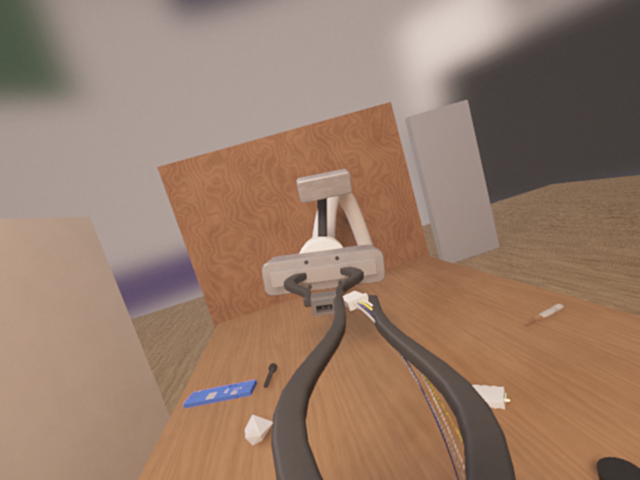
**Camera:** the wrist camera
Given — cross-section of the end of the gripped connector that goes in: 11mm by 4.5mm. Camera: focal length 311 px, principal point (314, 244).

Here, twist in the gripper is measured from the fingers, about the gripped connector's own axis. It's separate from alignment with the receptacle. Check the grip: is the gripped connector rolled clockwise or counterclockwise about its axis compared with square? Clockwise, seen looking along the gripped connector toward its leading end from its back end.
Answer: counterclockwise

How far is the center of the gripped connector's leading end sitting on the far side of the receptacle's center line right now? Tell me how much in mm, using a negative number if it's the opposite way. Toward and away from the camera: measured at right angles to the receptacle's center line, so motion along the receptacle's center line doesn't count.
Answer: -10

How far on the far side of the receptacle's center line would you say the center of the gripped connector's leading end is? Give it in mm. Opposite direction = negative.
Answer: -10

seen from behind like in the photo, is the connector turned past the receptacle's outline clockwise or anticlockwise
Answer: anticlockwise

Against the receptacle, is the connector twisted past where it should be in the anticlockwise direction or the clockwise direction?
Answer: anticlockwise

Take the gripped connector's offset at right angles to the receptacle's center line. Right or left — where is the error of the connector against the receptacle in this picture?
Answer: Right

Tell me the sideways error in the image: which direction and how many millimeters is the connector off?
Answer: Right, 16 mm

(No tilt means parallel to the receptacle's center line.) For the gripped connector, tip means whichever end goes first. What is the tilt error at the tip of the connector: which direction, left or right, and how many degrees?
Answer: Left, 21°

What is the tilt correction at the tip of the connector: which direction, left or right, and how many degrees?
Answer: Right, 21°

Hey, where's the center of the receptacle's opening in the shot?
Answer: (324, 308)

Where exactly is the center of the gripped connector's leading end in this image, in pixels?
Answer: (348, 297)

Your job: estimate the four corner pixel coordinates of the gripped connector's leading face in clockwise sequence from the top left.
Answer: (339, 297), (354, 290), (357, 297), (341, 304)

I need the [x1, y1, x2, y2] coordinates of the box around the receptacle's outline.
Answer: [315, 303, 333, 313]

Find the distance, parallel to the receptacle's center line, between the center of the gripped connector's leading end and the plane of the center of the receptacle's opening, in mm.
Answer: 20 mm

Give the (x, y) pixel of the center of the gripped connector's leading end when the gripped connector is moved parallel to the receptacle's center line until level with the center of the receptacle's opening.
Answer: (345, 289)
